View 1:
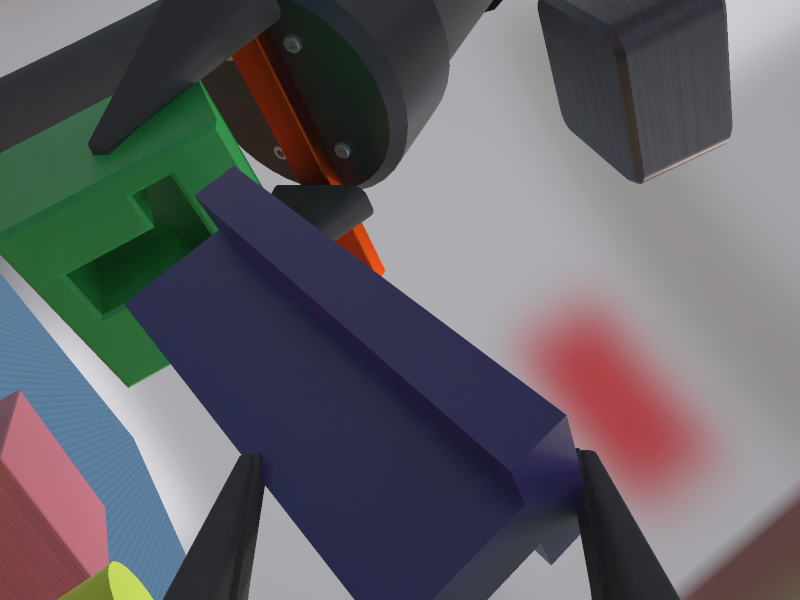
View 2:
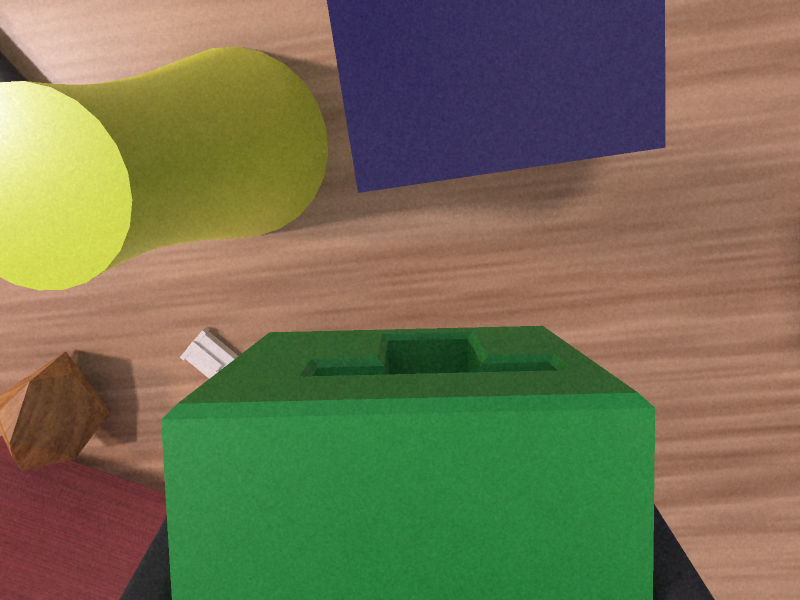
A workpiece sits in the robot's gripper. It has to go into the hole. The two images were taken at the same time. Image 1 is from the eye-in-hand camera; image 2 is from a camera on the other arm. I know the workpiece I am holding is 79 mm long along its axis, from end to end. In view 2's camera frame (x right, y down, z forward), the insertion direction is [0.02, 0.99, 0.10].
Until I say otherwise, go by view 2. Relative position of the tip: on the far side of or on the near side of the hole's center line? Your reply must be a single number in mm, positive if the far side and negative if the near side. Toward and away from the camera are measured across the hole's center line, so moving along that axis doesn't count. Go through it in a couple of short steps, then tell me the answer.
View 2: tip at [486, 146], hole at [431, 349]
View 1: tip at [208, 272], hole at [146, 264]
Let g be the gap along the axis, d the offset away from view 2's camera, and s the offset to the right in view 2
s ≈ 7.5 mm
In view 2 it looks 23.8 mm out along the axis: 0.99 g + 0.17 d - 0.01 s = 23.8
In view 1 it looks 10.7 mm across the axis (right is positive): -0.94 d - 0.33 s = 10.7
Solving: g = 26.5 mm, d = -14.0 mm
Answer: -14.0
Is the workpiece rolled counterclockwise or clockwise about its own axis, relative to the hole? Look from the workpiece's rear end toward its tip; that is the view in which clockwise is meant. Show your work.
Across its tip, its midline runs from [358, 165] to [614, 127]
Matched to the hole, that would run from [358, 164] to [615, 128]
So it's rolled about 2° counterclockwise
Answer: Counterclockwise
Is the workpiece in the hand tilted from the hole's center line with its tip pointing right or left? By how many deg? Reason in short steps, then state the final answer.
Tip at [486, 146]
10 mm back along its center line: [478, 57]
If it were straight, that would be at [485, 59]
The difference has a component of 8.2 px left
At about 8.78 px/mm, that's 8.2 / 8.78 = 0.9 mm
Its rear end leans asin(0.9 / 10) = 5° that way, so its tip points right
Answer: Right, 5°
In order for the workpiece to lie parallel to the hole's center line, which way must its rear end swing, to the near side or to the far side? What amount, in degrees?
Far side, 16°
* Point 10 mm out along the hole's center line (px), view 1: [151, 287]
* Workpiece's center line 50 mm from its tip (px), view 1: [359, 424]
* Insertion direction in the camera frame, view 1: [-0.37, -0.54, 0.76]
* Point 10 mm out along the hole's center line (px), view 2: [429, 279]
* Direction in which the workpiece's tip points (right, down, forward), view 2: [0.14, 0.92, 0.36]
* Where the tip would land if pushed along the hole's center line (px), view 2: [489, 368]
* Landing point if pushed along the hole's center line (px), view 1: [189, 210]
